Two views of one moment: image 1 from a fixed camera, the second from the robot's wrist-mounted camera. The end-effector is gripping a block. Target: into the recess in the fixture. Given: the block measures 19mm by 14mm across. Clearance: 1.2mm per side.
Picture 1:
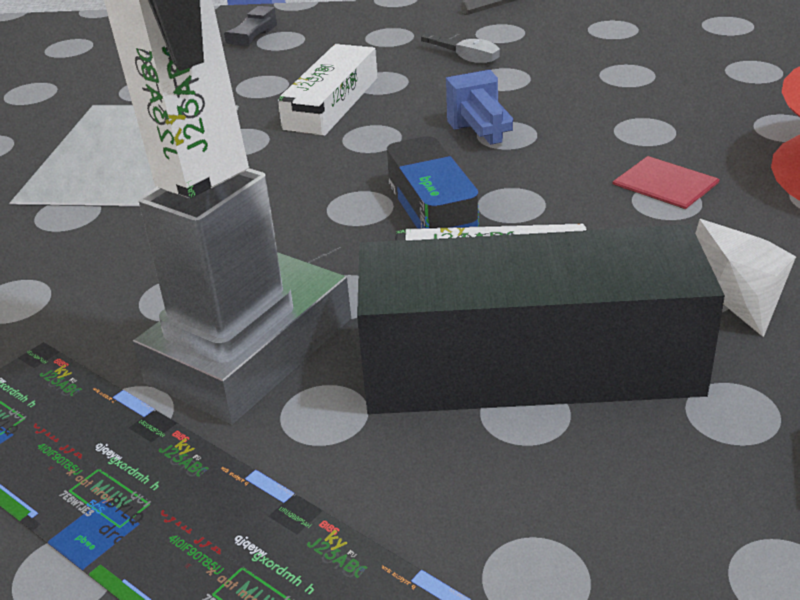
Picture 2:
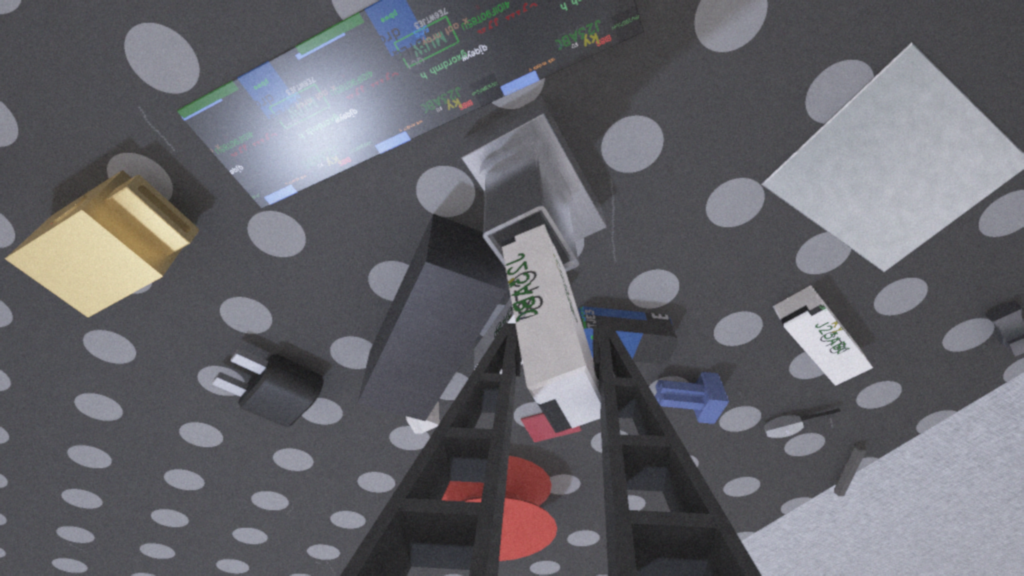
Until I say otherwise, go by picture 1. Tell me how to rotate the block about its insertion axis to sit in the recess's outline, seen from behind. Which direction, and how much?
Counterclockwise, 7 degrees

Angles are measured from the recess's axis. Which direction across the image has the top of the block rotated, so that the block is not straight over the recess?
Left

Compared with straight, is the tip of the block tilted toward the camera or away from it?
The tip is tilted 5° toward the camera.

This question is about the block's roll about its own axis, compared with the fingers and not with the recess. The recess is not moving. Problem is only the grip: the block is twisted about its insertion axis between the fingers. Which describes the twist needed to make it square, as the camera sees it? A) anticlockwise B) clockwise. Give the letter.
B
